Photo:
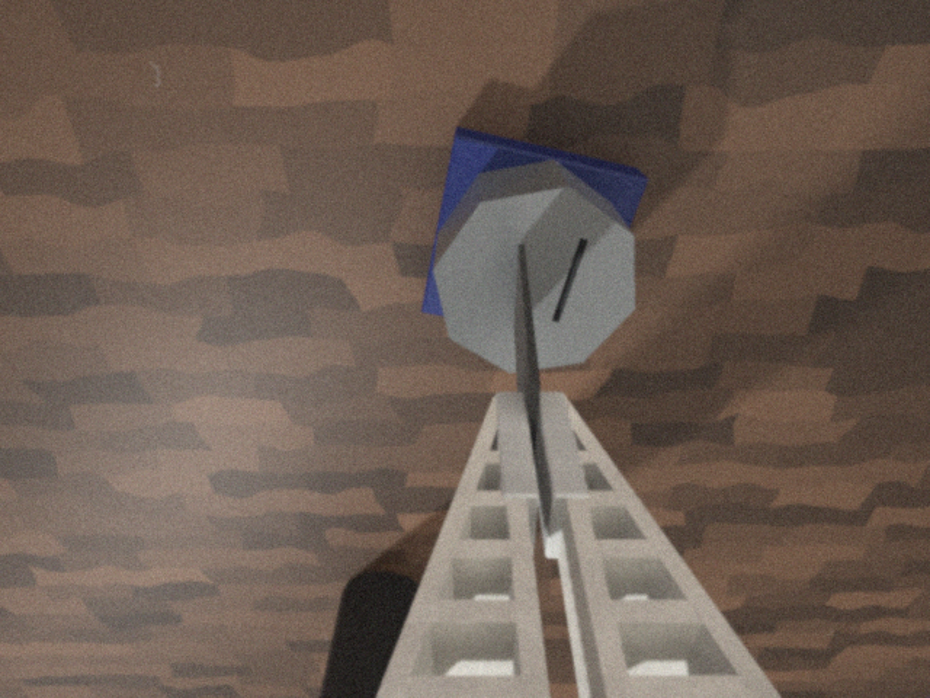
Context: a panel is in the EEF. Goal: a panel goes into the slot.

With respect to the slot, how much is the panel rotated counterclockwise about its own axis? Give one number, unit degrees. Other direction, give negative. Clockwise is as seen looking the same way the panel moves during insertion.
+12

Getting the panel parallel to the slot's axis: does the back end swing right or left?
right

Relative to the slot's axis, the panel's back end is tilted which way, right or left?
left

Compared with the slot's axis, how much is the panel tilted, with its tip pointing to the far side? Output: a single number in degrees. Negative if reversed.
+1

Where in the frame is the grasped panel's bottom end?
[518, 287]

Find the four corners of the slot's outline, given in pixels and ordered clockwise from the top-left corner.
[580, 238], [588, 239], [559, 322], [551, 321]

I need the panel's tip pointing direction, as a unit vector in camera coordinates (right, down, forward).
[0.04, -0.54, 0.84]

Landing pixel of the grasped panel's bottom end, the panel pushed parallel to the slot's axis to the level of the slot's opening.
[518, 285]

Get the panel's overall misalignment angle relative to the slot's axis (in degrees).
3
